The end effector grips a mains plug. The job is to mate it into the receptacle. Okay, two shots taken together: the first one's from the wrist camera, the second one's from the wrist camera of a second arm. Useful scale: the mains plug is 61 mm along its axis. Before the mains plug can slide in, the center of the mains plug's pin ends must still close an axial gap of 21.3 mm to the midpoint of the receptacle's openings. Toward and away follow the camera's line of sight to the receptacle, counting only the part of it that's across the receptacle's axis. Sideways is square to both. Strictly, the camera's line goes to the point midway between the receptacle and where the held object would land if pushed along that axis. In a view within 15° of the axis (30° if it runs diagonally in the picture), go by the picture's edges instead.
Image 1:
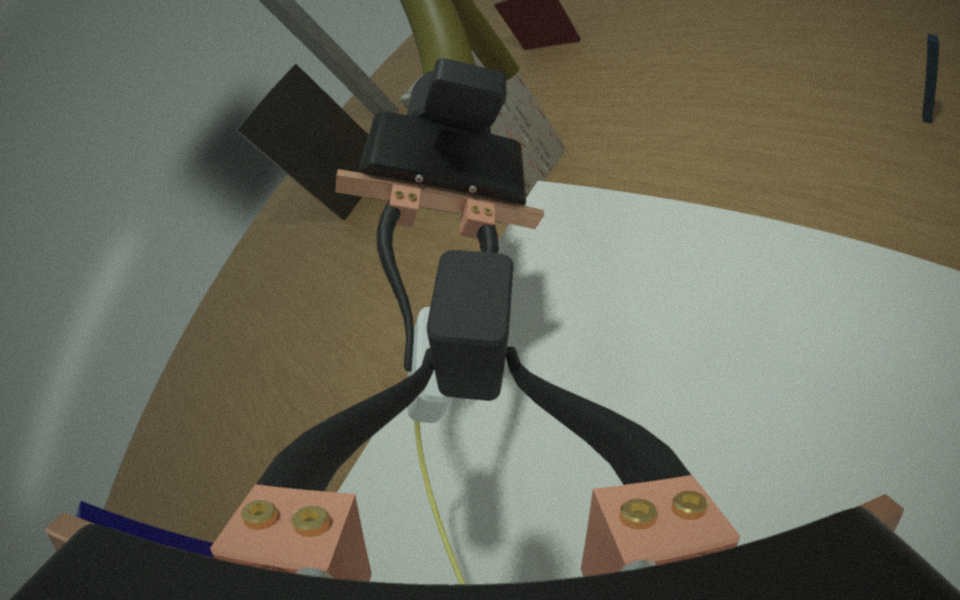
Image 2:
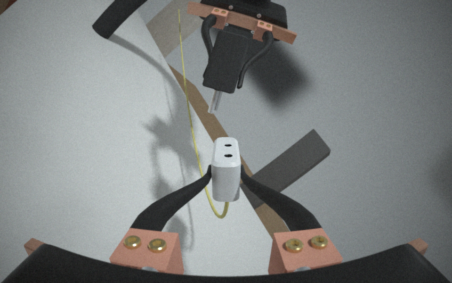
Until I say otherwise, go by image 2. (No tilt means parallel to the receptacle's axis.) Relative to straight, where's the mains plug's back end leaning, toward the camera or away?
It's leaning away from the camera.

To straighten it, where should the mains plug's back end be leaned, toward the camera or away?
It should be leaned toward the camera.

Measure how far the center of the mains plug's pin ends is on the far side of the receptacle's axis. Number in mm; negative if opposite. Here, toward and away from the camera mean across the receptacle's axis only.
+29.2

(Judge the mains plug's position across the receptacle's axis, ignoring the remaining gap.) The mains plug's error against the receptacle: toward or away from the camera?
Away

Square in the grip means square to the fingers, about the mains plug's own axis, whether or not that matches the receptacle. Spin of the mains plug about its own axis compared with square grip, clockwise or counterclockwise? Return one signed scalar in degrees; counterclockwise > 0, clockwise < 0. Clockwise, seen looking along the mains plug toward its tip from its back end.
-7

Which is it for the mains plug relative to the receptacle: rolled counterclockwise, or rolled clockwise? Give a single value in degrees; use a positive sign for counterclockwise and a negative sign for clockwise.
-7

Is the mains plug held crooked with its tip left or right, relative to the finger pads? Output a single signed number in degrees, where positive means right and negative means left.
0

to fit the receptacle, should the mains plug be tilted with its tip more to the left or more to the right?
right

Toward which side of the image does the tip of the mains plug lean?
Left
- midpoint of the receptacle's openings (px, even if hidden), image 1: (434, 341)
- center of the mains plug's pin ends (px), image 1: (473, 378)
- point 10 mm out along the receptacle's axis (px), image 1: (438, 330)
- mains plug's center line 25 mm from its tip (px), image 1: (472, 350)
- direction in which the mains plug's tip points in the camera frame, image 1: [-0.01, 0.56, 0.83]
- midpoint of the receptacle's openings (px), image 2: (228, 150)
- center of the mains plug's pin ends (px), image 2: (212, 111)
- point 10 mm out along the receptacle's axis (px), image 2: (228, 136)
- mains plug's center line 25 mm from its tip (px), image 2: (221, 81)
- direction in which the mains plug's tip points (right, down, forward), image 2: [-0.28, 0.92, 0.26]
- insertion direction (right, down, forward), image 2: [0.00, 0.94, 0.33]
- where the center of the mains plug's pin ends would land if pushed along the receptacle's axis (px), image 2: (213, 137)
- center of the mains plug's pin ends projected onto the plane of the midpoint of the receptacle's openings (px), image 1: (459, 400)
